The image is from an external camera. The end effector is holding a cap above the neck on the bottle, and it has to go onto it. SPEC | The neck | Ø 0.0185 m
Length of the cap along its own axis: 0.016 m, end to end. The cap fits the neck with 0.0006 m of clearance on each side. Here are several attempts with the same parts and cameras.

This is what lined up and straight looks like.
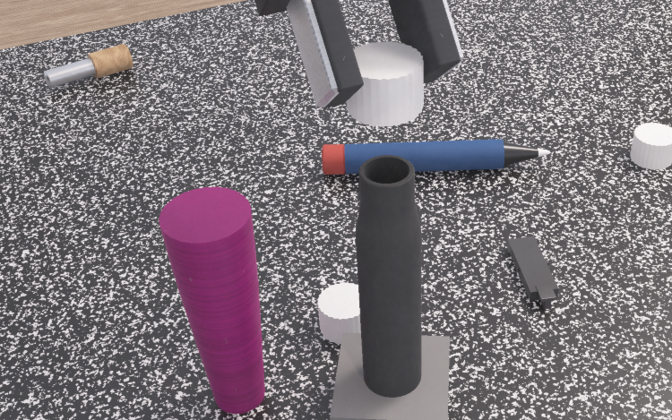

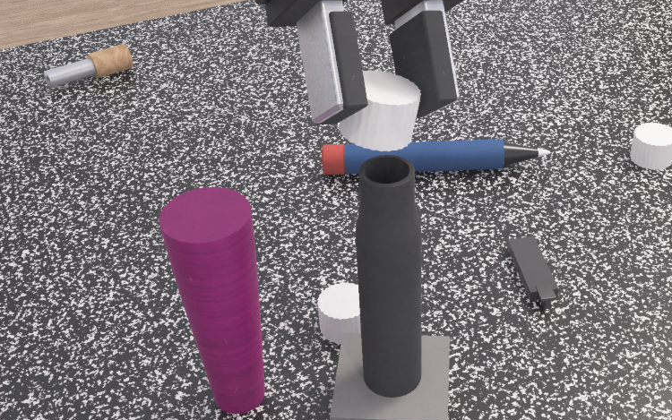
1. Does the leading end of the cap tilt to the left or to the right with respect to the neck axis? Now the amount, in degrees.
12° left

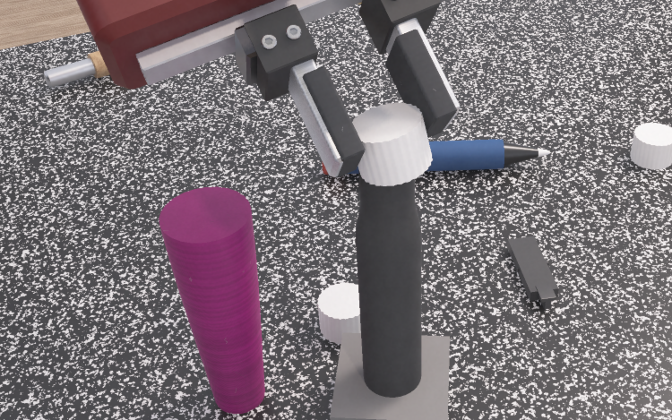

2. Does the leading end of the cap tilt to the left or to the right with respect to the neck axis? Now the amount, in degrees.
12° right

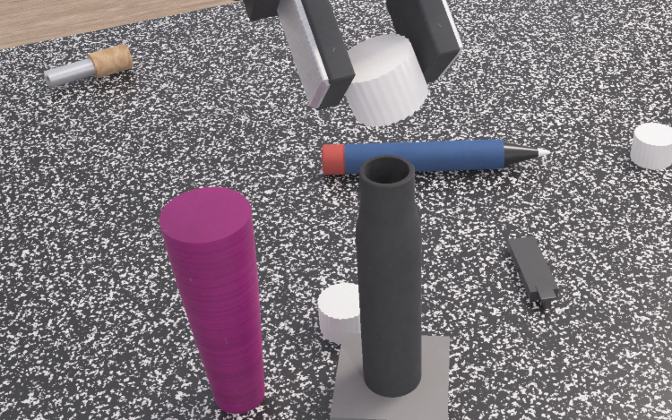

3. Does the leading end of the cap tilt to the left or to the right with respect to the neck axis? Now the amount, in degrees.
19° right

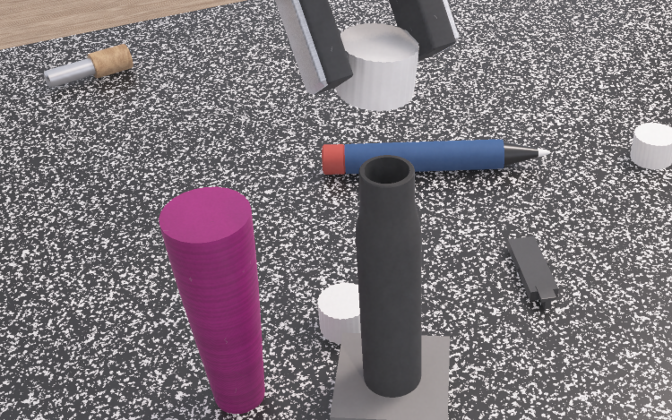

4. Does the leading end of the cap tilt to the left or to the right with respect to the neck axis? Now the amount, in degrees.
6° left

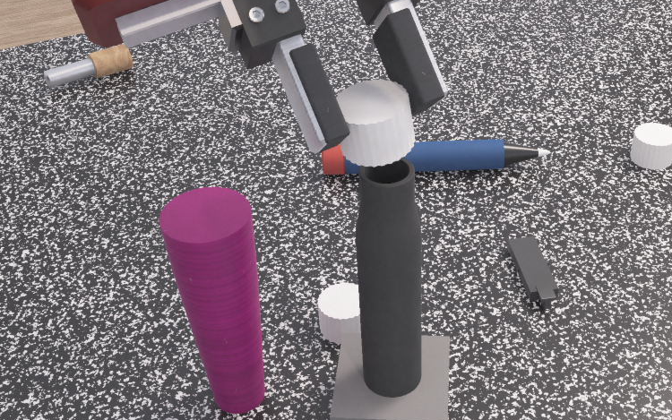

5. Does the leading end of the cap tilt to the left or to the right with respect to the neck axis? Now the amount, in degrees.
7° right

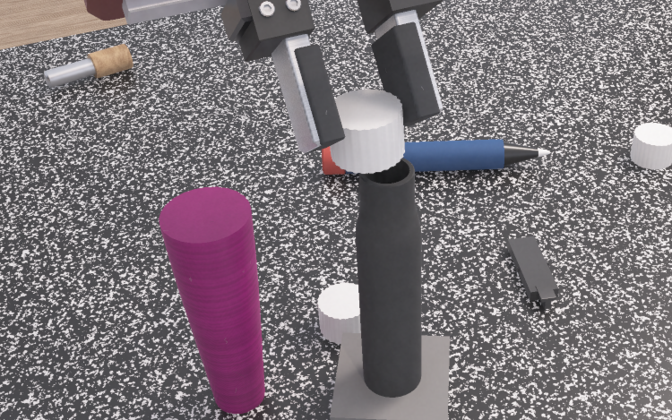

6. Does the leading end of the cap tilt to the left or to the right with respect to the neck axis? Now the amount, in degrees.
2° right

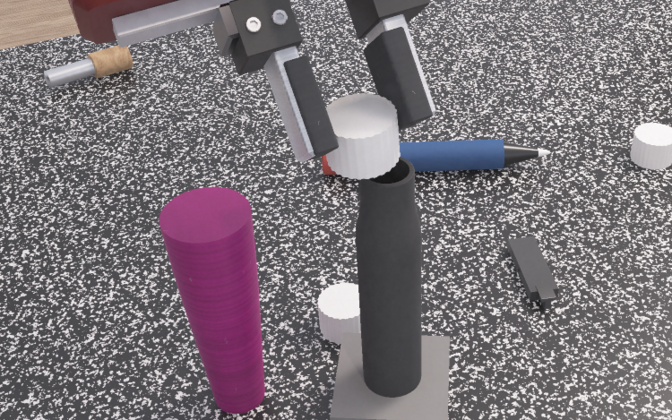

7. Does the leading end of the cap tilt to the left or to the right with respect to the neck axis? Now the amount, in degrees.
3° right
